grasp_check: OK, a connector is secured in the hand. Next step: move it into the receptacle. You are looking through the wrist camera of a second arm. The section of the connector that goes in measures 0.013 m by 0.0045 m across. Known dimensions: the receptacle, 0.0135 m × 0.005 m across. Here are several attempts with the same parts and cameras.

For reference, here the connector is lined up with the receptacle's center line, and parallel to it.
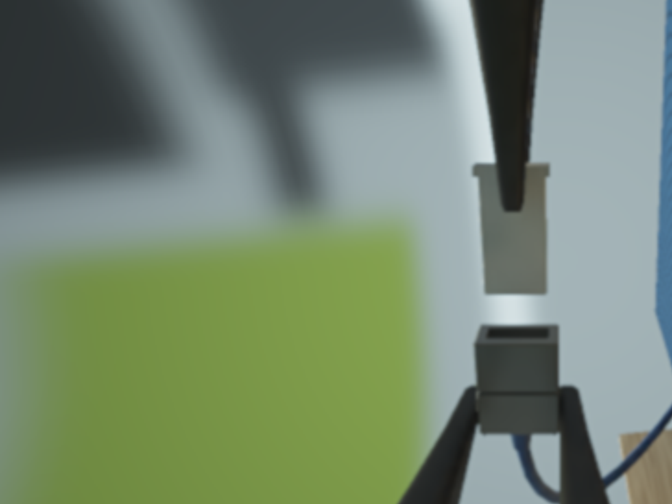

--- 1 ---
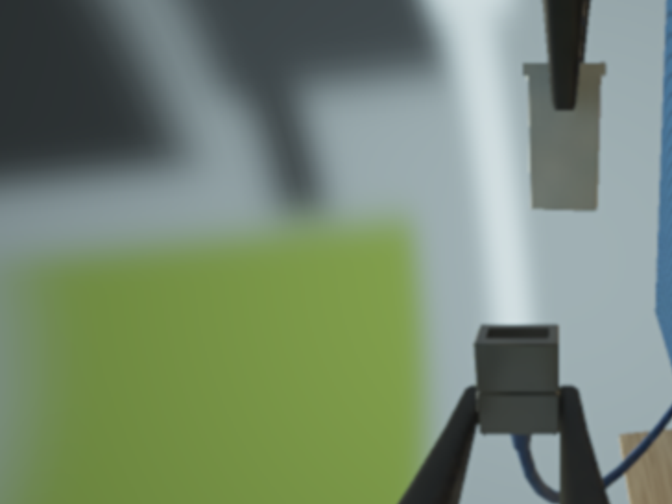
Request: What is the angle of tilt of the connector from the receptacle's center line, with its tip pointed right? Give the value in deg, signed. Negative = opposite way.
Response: 0
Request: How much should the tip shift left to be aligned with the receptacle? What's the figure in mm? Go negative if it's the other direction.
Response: 10.0
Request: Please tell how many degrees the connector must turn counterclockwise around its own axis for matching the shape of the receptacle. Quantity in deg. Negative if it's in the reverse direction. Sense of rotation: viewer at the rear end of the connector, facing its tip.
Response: 8
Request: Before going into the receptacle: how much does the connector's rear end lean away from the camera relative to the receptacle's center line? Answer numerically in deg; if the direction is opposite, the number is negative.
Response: 1

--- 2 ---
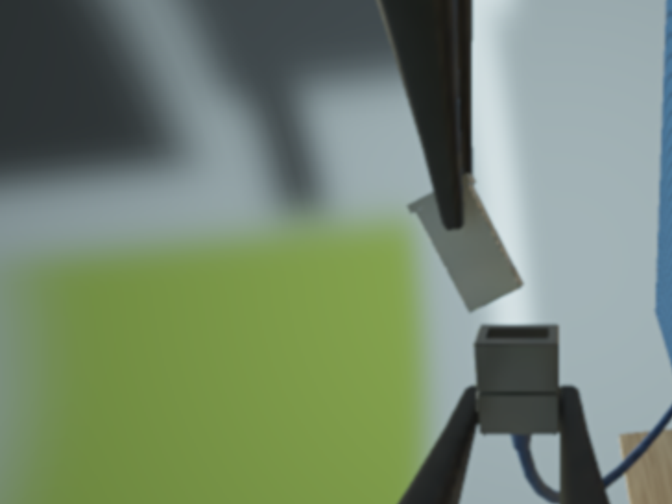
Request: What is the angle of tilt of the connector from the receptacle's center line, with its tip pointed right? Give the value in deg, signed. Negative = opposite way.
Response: 25
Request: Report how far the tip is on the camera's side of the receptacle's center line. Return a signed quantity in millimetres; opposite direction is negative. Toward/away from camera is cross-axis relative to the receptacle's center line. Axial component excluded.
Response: -3.2
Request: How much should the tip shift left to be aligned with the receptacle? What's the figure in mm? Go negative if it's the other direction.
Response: -4.1
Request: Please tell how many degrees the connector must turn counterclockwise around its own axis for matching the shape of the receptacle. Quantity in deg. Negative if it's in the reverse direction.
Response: 3
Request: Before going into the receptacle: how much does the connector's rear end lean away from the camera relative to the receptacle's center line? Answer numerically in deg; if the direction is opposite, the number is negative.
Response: 16
